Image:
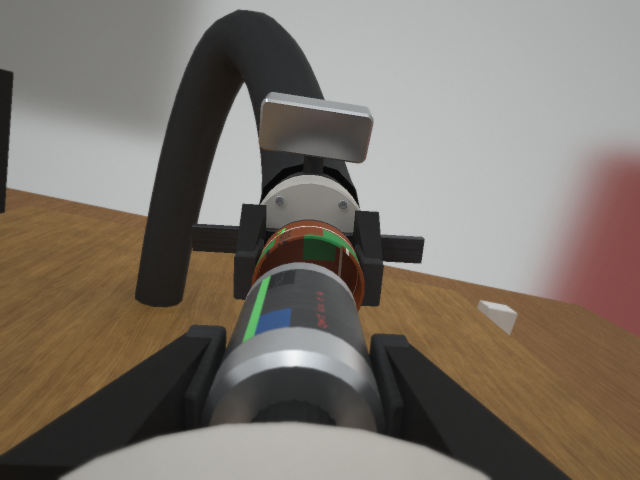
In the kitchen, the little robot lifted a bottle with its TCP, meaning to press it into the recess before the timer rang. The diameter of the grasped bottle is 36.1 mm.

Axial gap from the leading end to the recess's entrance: 19.7 mm
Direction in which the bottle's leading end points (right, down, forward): [-0.02, -0.27, 0.96]
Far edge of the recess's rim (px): (306, 337)
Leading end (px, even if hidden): (300, 313)
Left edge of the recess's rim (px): (255, 288)
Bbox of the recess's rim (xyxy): [255, 238, 361, 337]
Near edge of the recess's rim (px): (310, 238)

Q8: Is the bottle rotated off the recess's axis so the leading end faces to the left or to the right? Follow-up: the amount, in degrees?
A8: 0°
